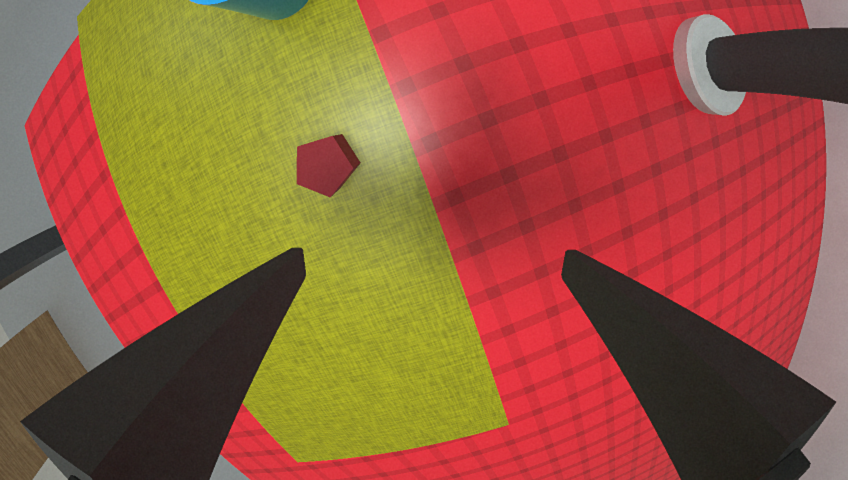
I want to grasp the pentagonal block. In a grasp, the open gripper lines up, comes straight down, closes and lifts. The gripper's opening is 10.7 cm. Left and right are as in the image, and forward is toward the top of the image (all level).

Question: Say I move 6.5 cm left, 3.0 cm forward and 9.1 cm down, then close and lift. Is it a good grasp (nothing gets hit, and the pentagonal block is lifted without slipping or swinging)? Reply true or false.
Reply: true
